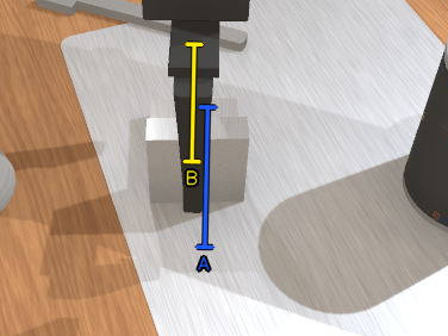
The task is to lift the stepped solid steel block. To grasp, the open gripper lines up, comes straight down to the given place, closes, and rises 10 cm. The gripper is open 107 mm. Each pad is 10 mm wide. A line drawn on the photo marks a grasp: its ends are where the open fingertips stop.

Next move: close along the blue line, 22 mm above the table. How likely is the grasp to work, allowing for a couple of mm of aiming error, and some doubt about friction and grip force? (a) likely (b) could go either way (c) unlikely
a
